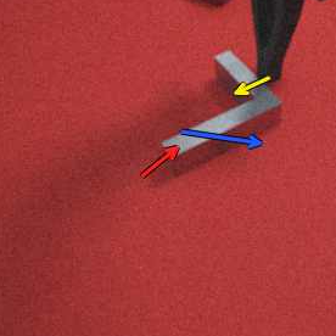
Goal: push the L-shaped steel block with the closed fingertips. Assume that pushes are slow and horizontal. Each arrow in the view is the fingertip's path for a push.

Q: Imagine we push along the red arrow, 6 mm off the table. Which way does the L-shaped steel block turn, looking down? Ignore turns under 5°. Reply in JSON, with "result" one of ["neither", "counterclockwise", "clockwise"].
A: {"result": "neither"}
